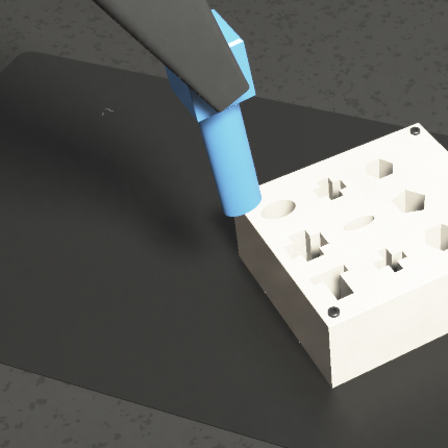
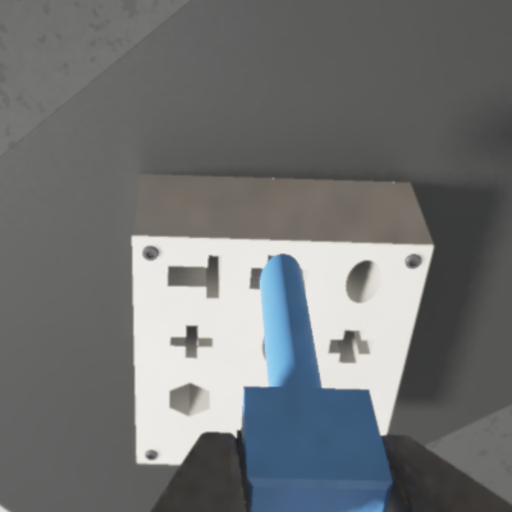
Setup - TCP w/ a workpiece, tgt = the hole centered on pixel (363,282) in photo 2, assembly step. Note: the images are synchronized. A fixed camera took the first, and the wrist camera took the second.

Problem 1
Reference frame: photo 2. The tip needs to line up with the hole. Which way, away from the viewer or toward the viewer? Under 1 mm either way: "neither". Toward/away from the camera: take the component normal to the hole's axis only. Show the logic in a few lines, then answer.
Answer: Photo 2: tip at (281, 280), hole at (363, 282)
Photo 1: tip at (243, 206), hole at (278, 209)
Let g be the gap along the axis, d the offset away from photo 2's camera, and s the offset to the right in photo 2
s ≈ -22.6 mm
In photo 2 it looks -5.4 mm out along the axis: 0.6 g + 0.8 d + 0.06 s = -5.4
In photo 1 it looks -14.1 mm across the axis (right is positive): 0.77 d - 0.63 s = -14.1
Solving: g = 42.3 mm, d = -36.8 mm
So: Away
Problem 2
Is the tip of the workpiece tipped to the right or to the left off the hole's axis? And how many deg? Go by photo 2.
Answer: 1 deg left
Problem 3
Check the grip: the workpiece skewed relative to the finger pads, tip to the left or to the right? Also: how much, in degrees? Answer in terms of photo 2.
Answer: 1 deg right
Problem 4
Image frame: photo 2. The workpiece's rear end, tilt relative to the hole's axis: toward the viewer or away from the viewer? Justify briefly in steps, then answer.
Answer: If it were straight, the workpiece would be seen about 36° from end-on
It's seen about 30° from end-on
Its rear end leans 36 - 30 = 6° toward the viewer, so its tip points away from the viewer
So: Toward
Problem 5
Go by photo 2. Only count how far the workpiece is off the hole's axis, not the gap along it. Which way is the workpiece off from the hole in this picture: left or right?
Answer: left
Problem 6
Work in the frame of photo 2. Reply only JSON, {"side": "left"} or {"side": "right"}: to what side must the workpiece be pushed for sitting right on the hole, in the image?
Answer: {"side": "right"}
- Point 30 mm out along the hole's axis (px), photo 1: (273, 160)
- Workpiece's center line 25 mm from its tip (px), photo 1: (231, 162)
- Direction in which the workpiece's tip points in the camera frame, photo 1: [0.12, 0.72, 0.68]
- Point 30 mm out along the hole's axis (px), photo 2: (377, 342)
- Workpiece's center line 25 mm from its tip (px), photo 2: (287, 333)
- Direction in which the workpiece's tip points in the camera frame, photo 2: [0.03, -0.55, 0.83]
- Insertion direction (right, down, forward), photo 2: [0.02, -0.64, 0.77]
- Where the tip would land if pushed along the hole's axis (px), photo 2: (271, 198)
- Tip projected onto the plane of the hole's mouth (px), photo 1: (251, 277)
